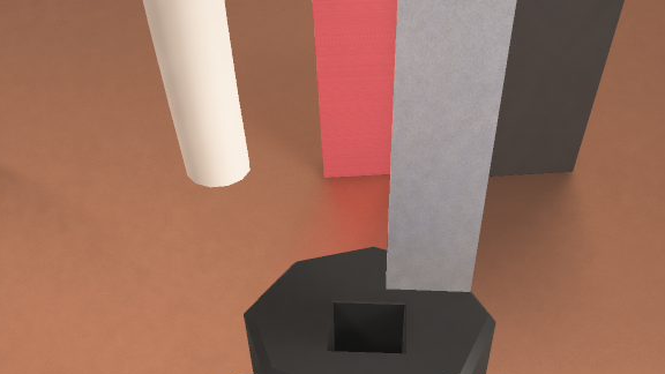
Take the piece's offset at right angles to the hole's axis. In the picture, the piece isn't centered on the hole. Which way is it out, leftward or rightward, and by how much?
Rightward, 13.9 mm
